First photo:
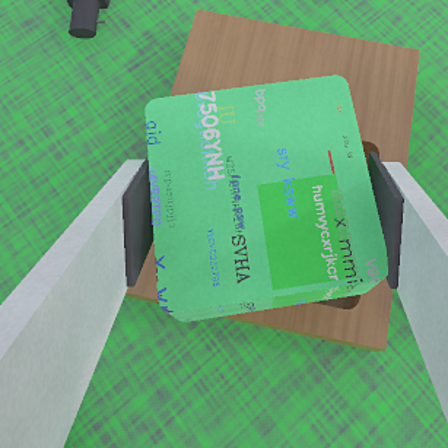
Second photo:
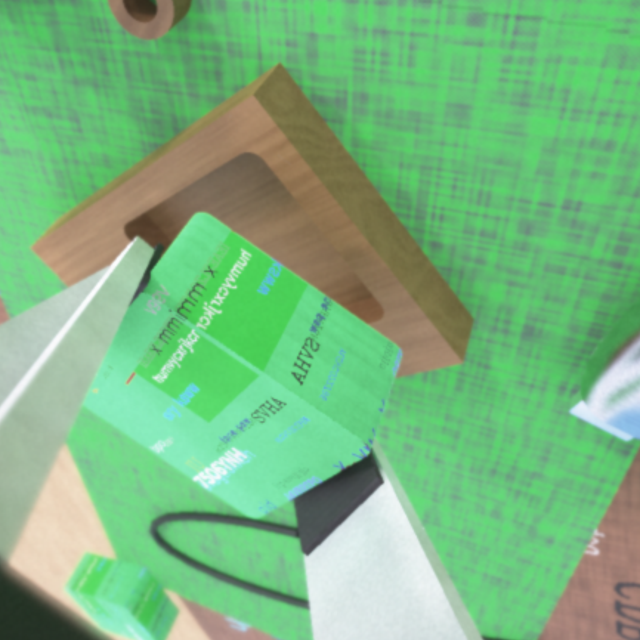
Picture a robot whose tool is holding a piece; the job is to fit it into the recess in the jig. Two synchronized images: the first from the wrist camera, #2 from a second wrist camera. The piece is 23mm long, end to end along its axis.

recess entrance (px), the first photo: (285,205)
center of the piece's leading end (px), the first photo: (261,209)
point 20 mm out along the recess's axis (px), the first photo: (288,185)
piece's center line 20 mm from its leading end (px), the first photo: (260,187)
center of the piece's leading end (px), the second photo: (250,338)
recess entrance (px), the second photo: (246,270)
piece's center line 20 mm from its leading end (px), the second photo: (211,408)
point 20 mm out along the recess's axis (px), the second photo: (211,326)
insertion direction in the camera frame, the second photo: [0.40, -0.63, 0.66]
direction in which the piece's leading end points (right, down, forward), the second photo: [0.40, -0.63, 0.66]
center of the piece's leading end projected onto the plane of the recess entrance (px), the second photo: (284,277)
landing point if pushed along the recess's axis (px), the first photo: (261,227)
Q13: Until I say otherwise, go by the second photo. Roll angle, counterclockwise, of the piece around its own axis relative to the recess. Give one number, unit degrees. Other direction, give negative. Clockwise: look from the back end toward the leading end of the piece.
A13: 20
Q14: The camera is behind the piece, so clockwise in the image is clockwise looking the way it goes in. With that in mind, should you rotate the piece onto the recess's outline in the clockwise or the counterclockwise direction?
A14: Rotate it in the clockwise direction.
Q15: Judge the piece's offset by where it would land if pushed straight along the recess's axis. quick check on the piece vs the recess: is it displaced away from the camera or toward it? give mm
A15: toward the camera, 5 mm
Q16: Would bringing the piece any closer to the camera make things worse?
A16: Yes
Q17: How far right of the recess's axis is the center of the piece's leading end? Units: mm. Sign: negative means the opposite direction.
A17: 9
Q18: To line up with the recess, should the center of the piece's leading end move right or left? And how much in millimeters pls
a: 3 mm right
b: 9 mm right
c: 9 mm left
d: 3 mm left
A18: c
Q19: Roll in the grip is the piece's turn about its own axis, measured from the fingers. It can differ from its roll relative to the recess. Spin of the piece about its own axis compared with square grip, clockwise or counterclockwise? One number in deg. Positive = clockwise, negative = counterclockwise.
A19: -9
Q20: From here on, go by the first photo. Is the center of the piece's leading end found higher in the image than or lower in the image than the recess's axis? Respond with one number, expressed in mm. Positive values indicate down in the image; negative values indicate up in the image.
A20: 7
